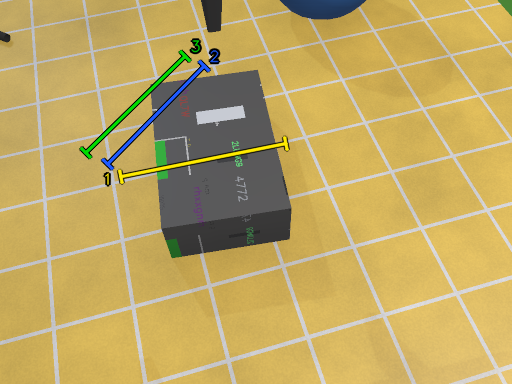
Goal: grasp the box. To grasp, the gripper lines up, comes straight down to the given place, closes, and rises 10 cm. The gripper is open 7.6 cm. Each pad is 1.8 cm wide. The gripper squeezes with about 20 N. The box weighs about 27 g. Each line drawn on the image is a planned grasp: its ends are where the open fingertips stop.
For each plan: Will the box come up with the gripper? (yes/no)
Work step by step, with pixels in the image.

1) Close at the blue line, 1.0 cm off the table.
Open fingertips: [107, 164] and [204, 66]
Way in: clear.
The fingers overlap it by 1.6 cm from their tips.
They meet a corner or a slope.
That's too steep for friction to hold.
Answer: no
